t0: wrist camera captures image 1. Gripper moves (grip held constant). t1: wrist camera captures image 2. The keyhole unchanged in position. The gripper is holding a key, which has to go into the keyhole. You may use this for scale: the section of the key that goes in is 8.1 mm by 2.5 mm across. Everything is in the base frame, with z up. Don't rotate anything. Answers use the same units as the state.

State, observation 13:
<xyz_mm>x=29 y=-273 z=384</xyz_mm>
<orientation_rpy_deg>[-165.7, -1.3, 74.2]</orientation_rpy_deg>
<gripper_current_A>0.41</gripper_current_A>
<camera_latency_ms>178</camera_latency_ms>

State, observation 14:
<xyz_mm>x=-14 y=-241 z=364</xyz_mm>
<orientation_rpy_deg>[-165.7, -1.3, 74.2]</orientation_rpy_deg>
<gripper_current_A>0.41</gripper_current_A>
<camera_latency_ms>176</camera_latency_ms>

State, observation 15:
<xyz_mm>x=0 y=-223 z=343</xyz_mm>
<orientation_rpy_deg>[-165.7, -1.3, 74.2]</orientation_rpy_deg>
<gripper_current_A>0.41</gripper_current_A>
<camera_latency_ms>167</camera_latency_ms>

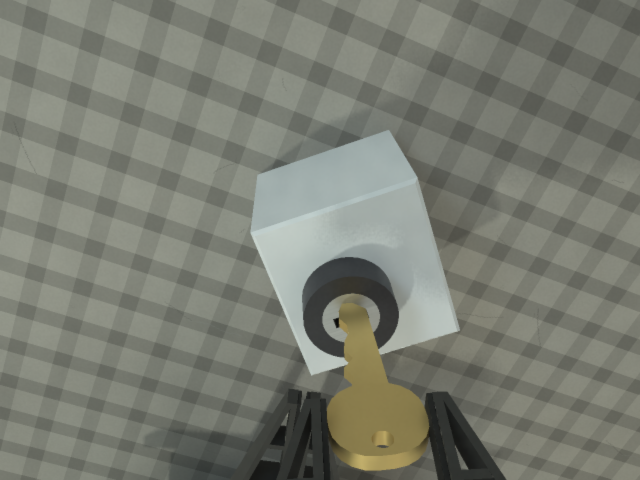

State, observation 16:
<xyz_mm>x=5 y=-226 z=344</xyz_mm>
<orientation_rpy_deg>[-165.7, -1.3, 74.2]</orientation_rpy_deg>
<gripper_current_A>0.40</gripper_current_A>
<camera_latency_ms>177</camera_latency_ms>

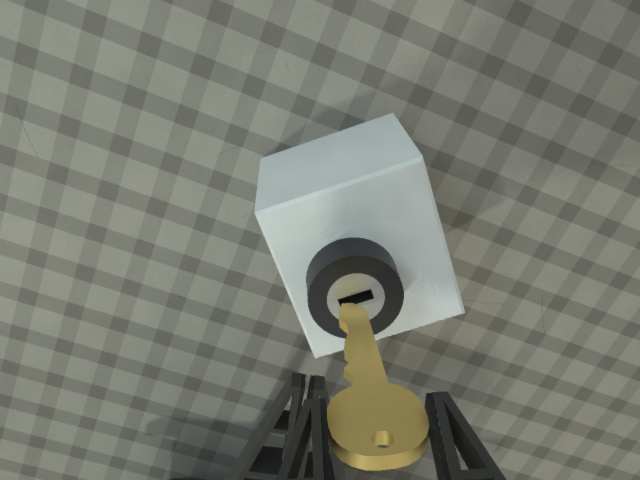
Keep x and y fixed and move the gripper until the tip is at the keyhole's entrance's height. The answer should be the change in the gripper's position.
x=0 y=0 z=-1
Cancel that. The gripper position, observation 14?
x=-14 y=-241 z=364
